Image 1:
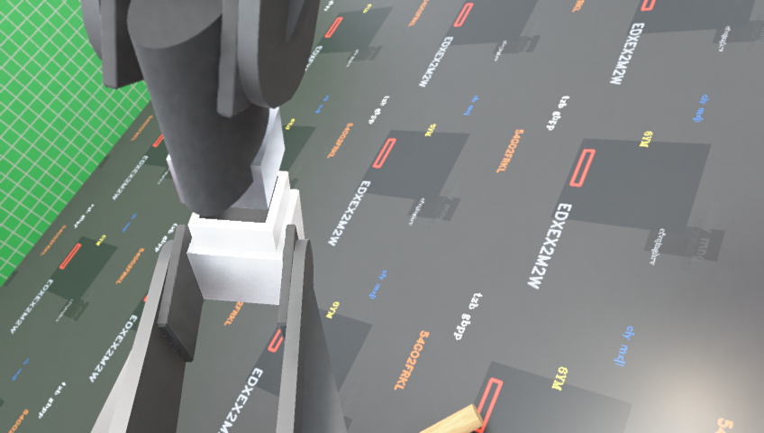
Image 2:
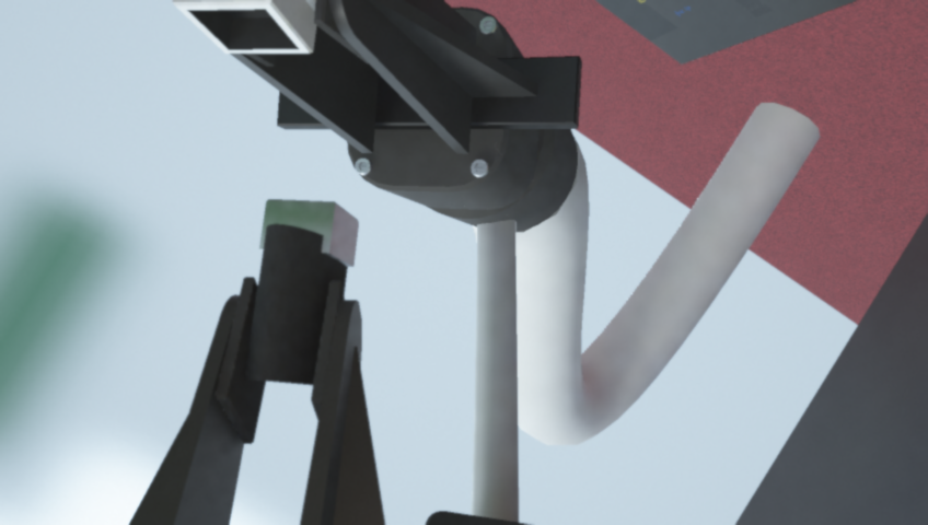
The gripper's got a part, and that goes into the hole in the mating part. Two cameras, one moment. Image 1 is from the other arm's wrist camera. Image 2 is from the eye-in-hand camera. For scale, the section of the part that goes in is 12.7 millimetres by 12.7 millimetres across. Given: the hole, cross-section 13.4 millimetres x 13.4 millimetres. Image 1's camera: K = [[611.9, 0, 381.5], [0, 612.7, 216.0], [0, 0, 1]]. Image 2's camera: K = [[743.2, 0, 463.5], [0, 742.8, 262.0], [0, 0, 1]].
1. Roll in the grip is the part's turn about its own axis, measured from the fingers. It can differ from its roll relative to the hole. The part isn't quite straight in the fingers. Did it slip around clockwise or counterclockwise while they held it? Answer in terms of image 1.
It slipped around counterclockwise, 11 degrees.
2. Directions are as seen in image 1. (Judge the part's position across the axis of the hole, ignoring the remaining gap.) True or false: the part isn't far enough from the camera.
True
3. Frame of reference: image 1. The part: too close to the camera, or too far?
Too close
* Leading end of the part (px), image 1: [235, 177]
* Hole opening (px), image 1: [239, 196]
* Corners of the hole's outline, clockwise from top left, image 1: [215, 171], [278, 175], [265, 223], [198, 218]
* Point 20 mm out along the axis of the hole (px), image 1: [222, 118]
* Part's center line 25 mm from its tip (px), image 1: [202, 30]
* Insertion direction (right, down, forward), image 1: [-0.02, 0.66, 0.75]
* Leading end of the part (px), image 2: [314, 209]
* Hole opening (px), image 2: [245, 30]
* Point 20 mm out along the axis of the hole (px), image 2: [227, 147]
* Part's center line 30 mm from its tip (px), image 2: [292, 377]
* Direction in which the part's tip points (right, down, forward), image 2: [0.09, -0.98, 0.18]
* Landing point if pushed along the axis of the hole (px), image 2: [331, 80]
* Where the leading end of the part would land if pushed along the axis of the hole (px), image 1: [257, 274]
